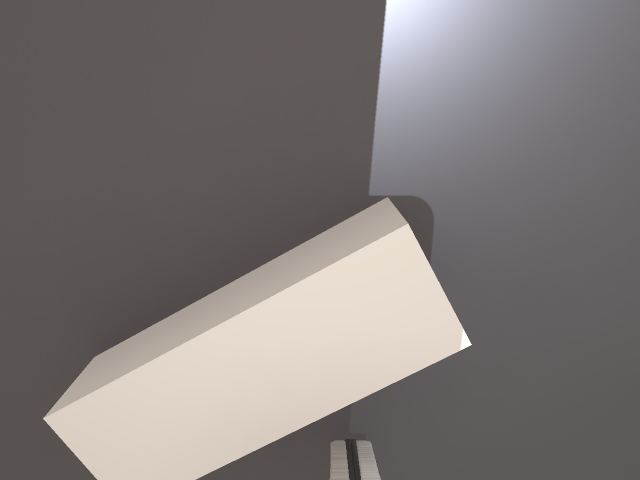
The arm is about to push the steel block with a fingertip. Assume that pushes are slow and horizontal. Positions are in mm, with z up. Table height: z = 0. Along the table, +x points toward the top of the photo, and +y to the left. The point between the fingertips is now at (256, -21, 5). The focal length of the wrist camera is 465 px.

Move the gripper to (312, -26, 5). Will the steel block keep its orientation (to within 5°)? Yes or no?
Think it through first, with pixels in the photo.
The push goes from (350, 449) to (377, 237).
In the photo, it goes mostly up.
The center of mass is at (260, 351). Projected to the push's height, it's at (262, 337).
The push's line passes right of the center of mass.
Pushing up, right of the center of mass, turns it counterclockwise.
Answer: No
